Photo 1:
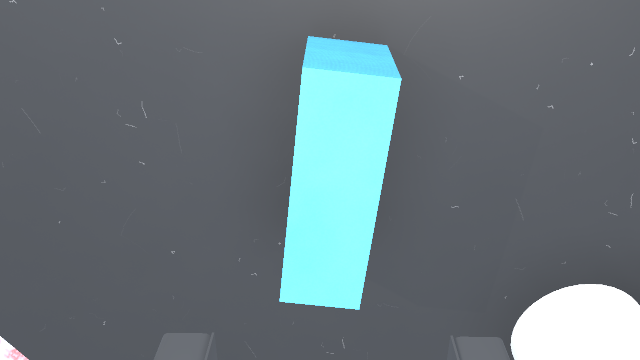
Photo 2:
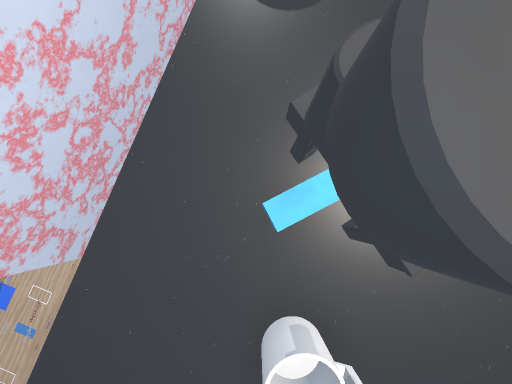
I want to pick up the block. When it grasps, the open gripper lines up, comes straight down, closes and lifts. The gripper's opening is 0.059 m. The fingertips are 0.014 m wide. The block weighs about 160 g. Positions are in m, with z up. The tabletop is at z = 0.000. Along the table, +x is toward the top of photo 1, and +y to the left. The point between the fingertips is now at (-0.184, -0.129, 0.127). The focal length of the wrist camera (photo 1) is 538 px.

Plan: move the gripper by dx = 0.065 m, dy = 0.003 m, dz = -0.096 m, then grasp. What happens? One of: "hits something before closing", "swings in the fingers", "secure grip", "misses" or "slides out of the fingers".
misses
